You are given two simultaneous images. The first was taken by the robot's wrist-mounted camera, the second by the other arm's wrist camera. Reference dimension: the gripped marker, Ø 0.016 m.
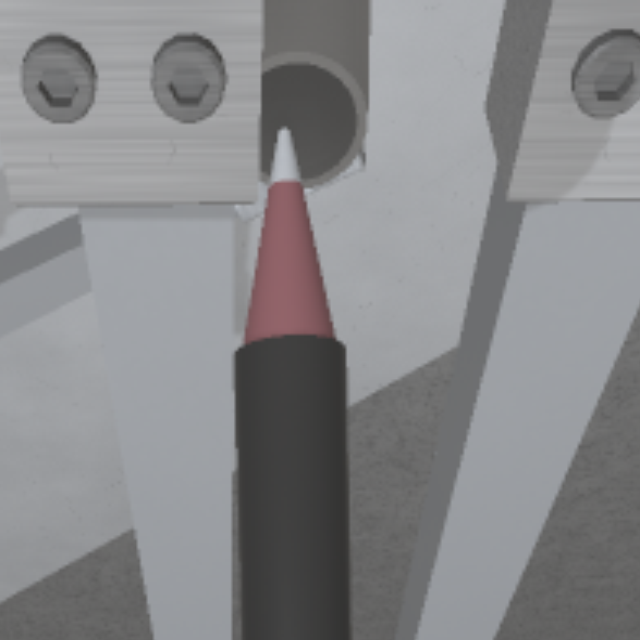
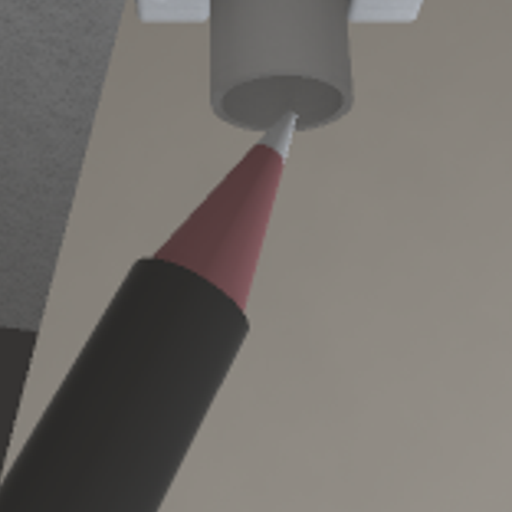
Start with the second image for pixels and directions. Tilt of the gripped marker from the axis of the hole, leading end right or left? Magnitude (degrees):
right, 26°
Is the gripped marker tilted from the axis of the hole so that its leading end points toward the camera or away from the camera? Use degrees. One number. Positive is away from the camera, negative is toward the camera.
11
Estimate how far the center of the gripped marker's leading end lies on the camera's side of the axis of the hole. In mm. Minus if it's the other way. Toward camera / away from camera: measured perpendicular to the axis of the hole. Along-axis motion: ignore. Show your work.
The second image: leading end at (291,114), hole at (281,103)
The first image: leading end at (284,132), hole at (295,125)
Let g be the gap along the axis, d the offset away from the second image's camera, and s the offset to the right in the second image
s ≈ 1.2 mm
In the second image it looks 1.5 mm out along the axis: 0.9 g + 0.43 d = 1.5
In the first image it looks -1.5 mm across the axis (right is positive): 0.85 d - 0.53 s = -1.5
Solving: g = 2.2 mm, d = -1.0 mm
Answer: 1.0
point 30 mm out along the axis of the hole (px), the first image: (286,282)
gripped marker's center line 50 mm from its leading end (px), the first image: (293,498)
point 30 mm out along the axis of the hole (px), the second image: (291,322)
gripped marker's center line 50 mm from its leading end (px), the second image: (103,454)
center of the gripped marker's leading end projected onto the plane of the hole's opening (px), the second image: (290,99)
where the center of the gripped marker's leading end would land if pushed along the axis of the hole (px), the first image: (285,121)
